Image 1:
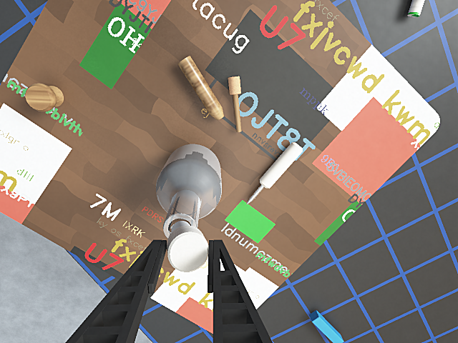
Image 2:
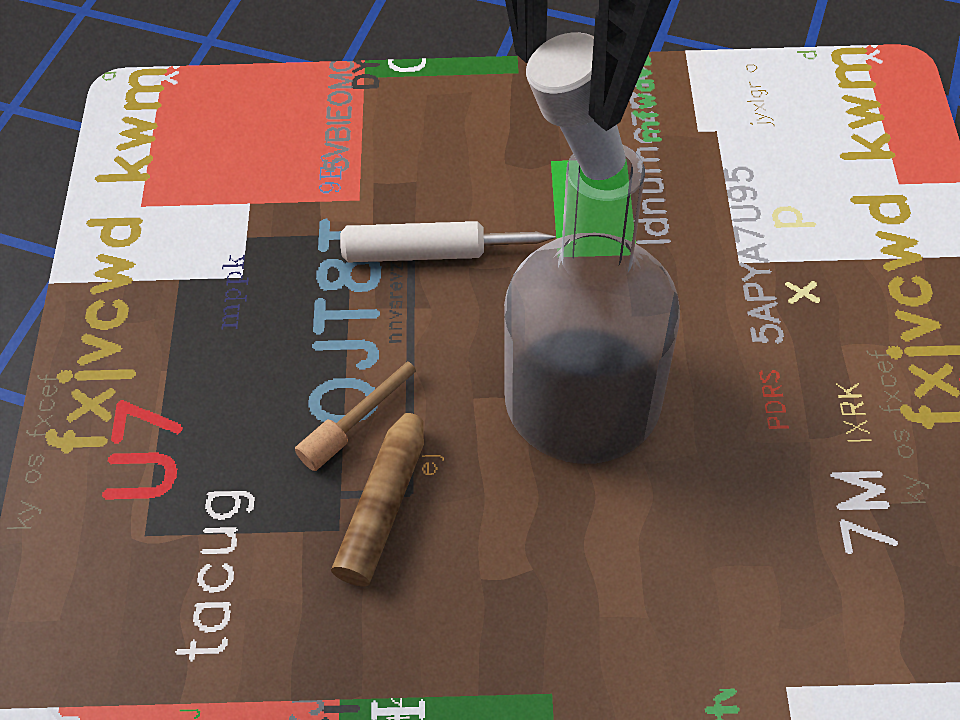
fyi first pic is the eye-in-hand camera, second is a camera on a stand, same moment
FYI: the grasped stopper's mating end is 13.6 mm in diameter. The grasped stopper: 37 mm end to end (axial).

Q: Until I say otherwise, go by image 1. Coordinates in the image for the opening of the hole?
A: (180, 229)

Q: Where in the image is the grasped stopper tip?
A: (181, 230)

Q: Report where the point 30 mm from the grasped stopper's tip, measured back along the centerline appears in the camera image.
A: (187, 247)

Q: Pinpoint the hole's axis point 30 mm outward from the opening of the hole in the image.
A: (173, 259)

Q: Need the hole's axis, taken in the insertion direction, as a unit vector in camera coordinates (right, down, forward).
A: [-0.05, -0.31, 0.95]

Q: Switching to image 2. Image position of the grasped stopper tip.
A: (603, 162)

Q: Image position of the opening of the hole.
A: (605, 169)

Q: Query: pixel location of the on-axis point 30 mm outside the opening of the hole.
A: (614, 84)

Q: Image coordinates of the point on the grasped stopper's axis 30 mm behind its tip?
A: (571, 80)

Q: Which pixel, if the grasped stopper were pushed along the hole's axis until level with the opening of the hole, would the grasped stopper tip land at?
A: (602, 167)

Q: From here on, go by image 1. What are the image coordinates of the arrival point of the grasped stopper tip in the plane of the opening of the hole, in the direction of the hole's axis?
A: (181, 228)

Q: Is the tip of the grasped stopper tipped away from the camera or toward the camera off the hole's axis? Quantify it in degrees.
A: away, 16.0 degrees

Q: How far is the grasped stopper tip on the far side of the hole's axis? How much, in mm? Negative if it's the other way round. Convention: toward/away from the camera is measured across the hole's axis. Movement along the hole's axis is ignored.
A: -0.3

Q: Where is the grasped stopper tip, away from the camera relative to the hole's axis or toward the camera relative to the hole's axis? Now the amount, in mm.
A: toward, 0.3 mm

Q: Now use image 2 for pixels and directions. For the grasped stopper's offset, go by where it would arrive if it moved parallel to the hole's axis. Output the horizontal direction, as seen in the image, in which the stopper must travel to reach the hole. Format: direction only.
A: right

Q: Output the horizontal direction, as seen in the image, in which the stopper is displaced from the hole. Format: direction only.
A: left

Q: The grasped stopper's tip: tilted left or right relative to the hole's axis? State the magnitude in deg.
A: right, 18.0 degrees

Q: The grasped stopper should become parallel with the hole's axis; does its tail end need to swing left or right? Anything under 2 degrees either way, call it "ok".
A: right
